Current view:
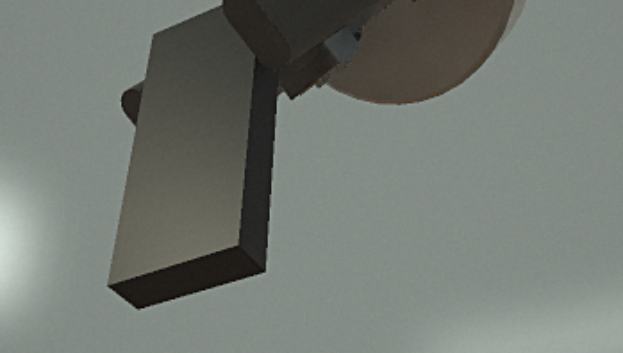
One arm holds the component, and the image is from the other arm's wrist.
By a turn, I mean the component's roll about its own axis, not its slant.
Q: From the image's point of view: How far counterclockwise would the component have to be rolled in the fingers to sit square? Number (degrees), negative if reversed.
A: 19.6
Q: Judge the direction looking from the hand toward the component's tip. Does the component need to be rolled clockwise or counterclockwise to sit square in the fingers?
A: clockwise
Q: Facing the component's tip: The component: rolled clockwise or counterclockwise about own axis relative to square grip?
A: clockwise
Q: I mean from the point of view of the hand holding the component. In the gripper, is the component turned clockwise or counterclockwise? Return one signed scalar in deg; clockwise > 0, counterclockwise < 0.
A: -19.6
